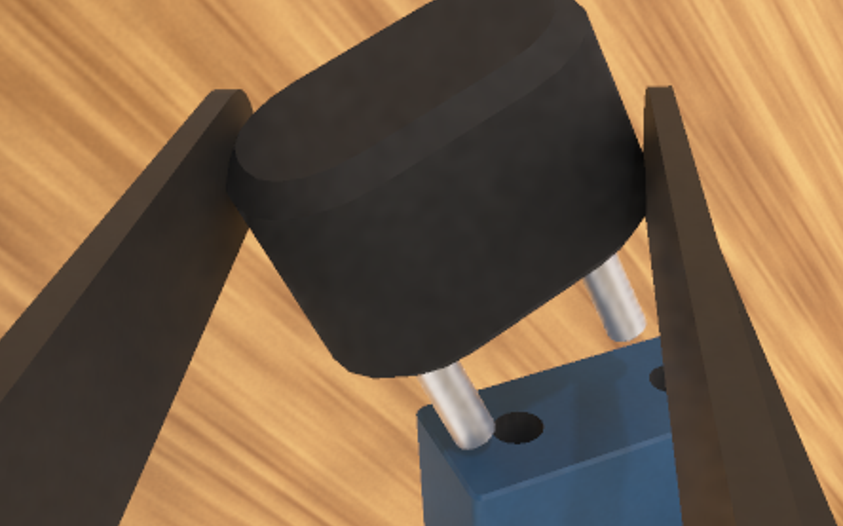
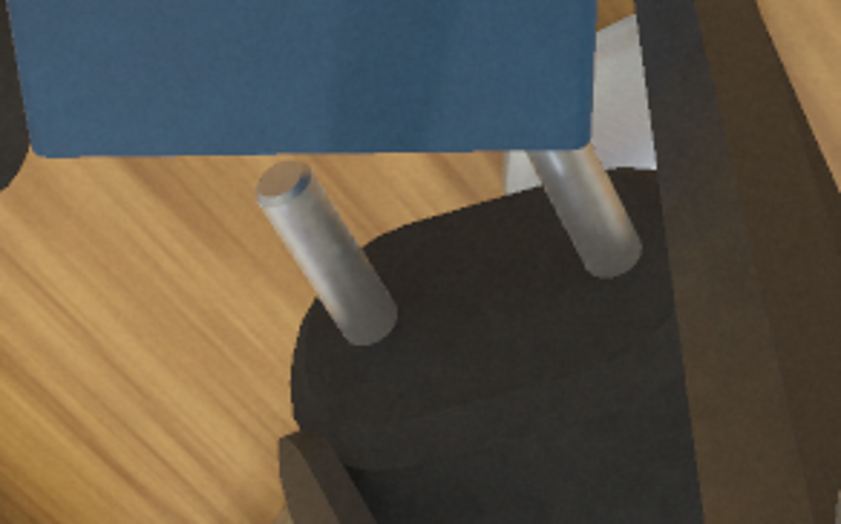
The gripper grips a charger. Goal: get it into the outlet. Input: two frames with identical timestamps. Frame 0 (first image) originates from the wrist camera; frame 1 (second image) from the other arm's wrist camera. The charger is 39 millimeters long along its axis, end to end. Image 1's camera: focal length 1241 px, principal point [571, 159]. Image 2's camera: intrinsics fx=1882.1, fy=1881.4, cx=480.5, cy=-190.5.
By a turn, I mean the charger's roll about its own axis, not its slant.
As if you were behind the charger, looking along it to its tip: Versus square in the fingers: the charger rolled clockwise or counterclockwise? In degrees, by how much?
29 degrees counterclockwise

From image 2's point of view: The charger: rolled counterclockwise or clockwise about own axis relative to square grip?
Clockwise

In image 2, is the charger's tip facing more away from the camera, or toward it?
Toward

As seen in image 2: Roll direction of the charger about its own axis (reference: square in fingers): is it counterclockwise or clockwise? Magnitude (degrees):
29 degrees clockwise

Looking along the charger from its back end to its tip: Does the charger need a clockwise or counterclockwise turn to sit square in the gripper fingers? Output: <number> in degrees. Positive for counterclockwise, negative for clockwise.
-29
